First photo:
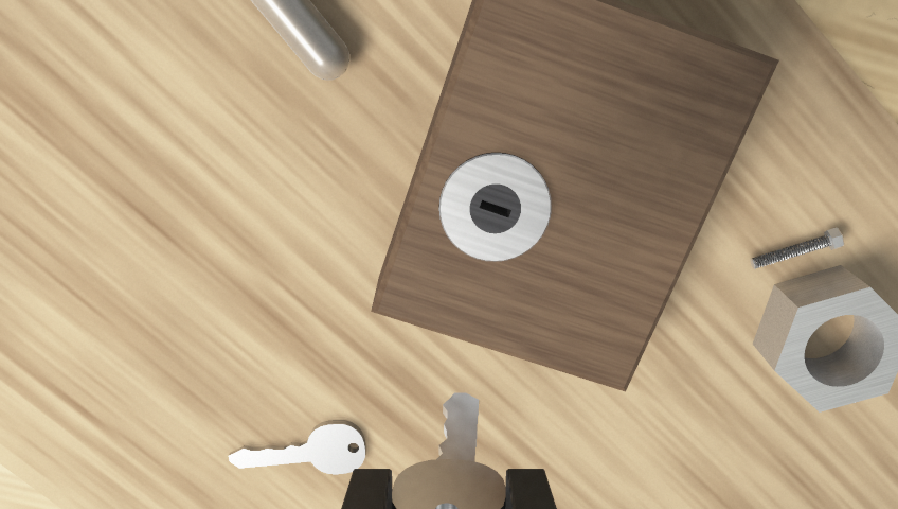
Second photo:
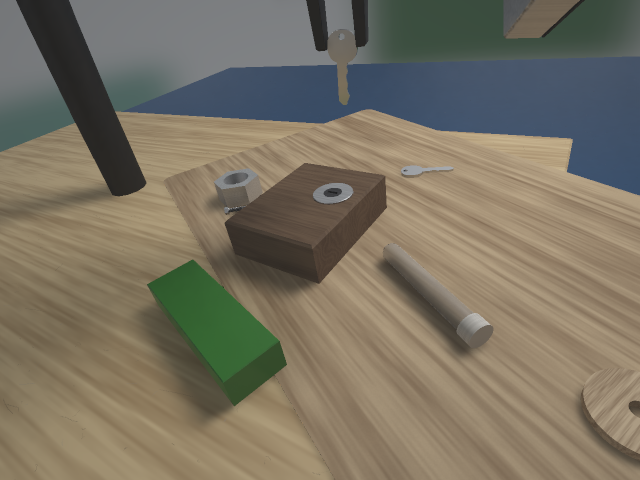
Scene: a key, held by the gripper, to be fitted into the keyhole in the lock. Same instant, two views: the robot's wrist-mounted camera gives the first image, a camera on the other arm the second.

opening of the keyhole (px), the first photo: (495, 208)
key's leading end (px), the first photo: (460, 396)
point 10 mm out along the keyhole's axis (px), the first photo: (497, 219)
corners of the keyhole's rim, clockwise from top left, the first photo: (481, 200), (511, 210), (508, 217), (479, 207)
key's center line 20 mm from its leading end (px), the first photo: (455, 443)
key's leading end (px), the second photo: (345, 104)
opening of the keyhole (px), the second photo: (332, 192)
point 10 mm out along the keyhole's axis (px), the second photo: (331, 180)
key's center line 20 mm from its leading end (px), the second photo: (343, 75)
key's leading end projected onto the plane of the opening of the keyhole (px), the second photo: (352, 175)
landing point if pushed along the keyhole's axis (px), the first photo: (457, 299)

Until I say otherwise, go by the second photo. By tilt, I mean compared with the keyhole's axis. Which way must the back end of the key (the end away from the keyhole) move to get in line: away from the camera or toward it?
Away from the camera

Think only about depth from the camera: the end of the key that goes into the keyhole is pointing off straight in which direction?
Away from the camera

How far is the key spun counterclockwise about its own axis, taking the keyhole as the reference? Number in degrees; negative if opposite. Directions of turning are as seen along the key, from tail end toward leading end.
19

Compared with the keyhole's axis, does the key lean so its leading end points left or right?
left

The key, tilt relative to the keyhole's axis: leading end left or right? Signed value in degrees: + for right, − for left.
-3

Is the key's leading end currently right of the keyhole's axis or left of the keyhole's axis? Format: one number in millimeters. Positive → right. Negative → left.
17.3

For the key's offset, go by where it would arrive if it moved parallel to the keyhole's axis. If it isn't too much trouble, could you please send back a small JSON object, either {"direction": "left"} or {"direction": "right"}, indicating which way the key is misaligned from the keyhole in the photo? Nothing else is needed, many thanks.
{"direction": "right"}

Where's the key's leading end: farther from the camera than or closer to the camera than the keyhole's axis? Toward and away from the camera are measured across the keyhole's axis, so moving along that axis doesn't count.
farther

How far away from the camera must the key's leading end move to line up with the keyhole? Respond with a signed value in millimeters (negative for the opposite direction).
-23.6

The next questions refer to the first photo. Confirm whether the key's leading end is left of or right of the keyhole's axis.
left

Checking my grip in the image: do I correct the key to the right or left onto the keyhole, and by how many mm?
Right, 13.1 mm
